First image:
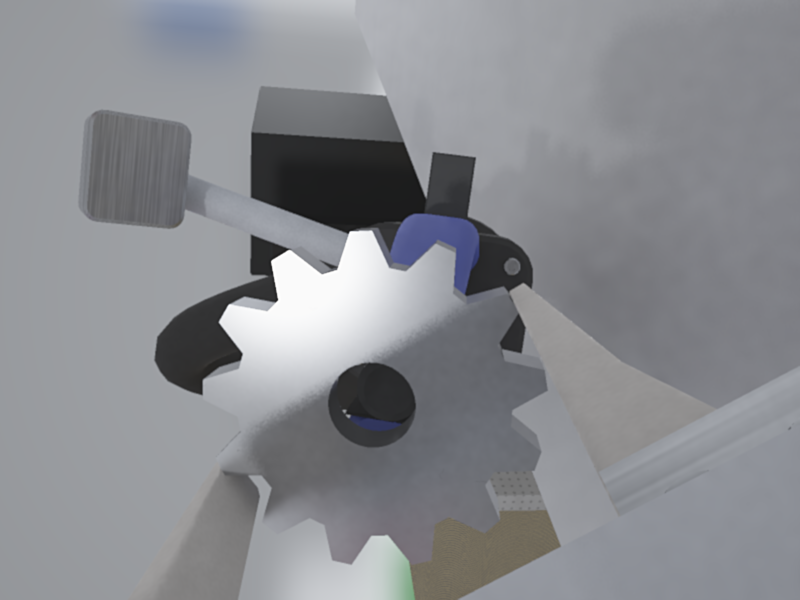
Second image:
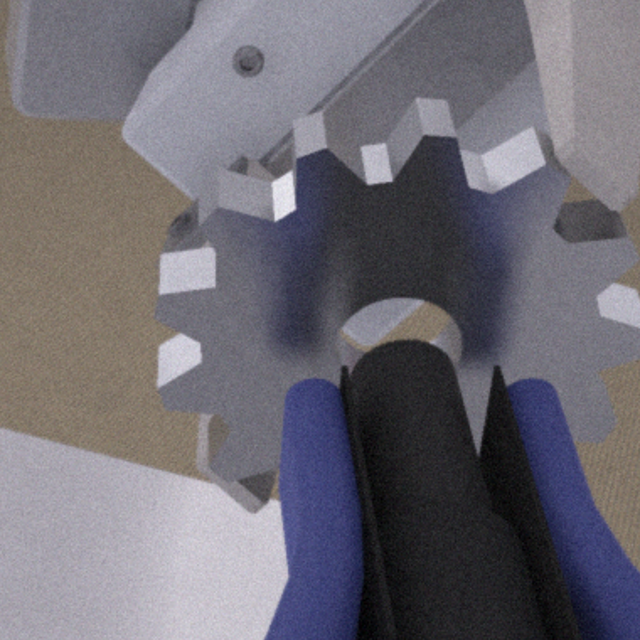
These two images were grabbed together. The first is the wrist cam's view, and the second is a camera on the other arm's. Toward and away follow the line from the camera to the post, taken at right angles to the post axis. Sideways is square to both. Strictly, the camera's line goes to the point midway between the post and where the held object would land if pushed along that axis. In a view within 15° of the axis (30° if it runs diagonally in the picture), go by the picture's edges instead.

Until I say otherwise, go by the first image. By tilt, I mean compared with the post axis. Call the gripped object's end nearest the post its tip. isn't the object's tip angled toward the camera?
yes
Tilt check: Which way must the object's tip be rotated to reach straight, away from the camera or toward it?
The tip must be rotated 2° away from the camera.
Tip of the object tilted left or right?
Left
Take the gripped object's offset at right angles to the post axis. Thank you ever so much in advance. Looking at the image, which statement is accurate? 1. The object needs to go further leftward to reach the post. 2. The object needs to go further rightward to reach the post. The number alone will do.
2
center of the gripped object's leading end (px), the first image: (377, 391)
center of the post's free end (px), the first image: (388, 390)
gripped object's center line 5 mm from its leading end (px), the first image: (373, 400)
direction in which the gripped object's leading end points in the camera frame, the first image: [0.09, -0.15, 0.98]
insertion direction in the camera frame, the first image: [0.12, -0.10, 0.99]
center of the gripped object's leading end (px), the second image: (398, 348)
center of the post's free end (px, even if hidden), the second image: (400, 371)
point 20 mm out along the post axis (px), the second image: (376, 260)
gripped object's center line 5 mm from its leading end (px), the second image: (394, 321)
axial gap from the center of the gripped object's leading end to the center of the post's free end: 2 mm
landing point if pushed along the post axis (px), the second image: (401, 359)
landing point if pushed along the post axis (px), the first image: (379, 388)
